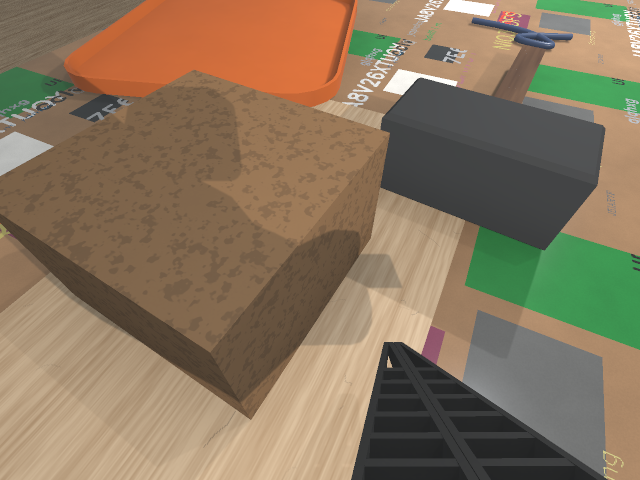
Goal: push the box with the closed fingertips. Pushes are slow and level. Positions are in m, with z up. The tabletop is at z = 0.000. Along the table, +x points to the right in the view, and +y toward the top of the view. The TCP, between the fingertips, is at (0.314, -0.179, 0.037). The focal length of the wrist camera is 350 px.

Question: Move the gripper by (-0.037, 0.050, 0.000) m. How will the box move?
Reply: It slides, and turns counterclockwise by about 5° (seen from above).
